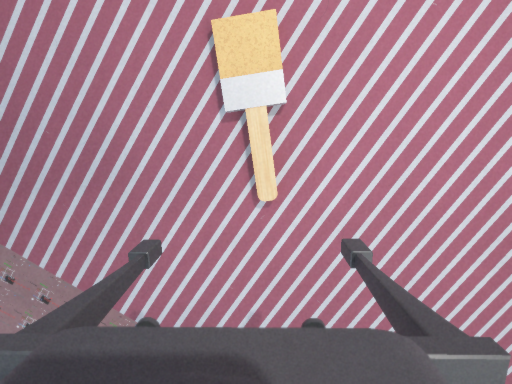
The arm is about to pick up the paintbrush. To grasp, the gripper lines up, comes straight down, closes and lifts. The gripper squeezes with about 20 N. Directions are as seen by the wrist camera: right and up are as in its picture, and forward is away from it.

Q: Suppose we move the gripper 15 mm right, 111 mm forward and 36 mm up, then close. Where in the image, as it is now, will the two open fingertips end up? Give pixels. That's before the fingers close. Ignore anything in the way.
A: (220, 182) and (317, 181)

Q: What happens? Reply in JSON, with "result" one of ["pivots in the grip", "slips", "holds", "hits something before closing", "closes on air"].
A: {"result": "holds"}
